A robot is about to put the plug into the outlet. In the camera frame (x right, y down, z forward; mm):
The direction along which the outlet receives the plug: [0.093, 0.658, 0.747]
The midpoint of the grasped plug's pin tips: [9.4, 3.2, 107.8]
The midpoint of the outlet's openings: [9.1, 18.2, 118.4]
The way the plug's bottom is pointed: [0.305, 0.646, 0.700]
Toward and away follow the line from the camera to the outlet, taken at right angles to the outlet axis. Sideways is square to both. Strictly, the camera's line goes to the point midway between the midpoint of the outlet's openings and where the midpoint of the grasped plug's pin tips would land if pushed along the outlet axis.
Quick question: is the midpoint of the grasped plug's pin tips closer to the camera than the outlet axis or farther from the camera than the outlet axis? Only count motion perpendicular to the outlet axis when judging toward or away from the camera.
Farther
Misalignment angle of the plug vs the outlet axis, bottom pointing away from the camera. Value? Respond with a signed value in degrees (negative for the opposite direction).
-1
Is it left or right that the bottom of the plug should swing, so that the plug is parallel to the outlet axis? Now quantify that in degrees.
Left, 12°
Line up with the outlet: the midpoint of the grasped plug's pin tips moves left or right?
Left
